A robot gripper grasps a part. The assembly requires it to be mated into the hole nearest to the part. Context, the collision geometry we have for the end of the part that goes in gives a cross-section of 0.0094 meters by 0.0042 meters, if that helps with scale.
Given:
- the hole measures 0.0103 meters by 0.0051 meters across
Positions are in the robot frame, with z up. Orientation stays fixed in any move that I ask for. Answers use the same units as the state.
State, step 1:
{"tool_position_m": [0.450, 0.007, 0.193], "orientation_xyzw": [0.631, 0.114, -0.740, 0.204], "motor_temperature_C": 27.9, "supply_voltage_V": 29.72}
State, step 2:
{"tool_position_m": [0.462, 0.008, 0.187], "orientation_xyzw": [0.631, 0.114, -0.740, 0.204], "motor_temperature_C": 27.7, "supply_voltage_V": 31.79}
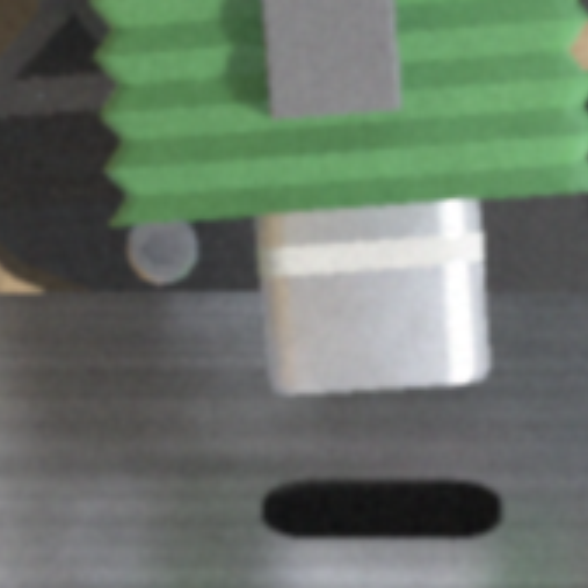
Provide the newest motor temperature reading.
27.7 C
